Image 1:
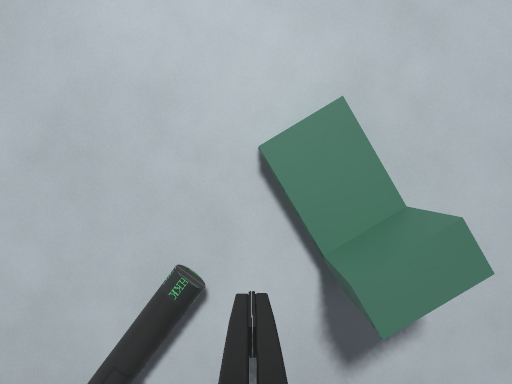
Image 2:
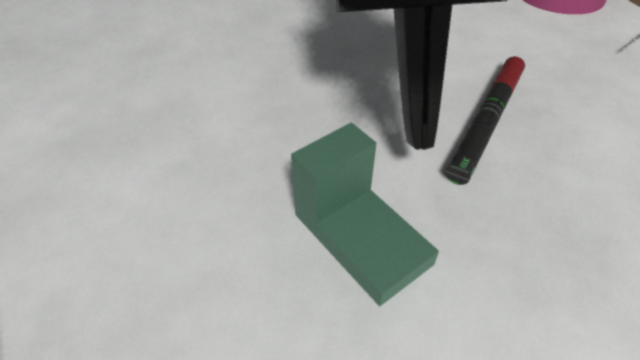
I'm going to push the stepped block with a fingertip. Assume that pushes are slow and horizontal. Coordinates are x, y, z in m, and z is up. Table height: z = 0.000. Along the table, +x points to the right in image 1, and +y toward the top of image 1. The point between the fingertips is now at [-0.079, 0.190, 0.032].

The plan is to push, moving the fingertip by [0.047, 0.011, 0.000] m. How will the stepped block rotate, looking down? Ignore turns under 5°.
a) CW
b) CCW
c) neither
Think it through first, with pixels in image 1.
The push goes from [251, 306] to [377, 277].
In image 1, it goes mostly right.
The center of mass is at [362, 222]. Projected to the push's height, it's at [375, 227].
The push's line passes below the center of mass.
Pushing right, below the center of mass, turns it counterclockwise.
Answer: b

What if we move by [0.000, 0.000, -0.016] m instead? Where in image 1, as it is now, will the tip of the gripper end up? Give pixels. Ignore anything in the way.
[251, 292]

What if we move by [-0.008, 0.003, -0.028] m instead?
[233, 275]

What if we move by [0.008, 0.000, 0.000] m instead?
[273, 306]

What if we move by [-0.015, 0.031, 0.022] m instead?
[201, 234]

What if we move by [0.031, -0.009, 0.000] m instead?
[333, 330]

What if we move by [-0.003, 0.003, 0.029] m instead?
[241, 337]
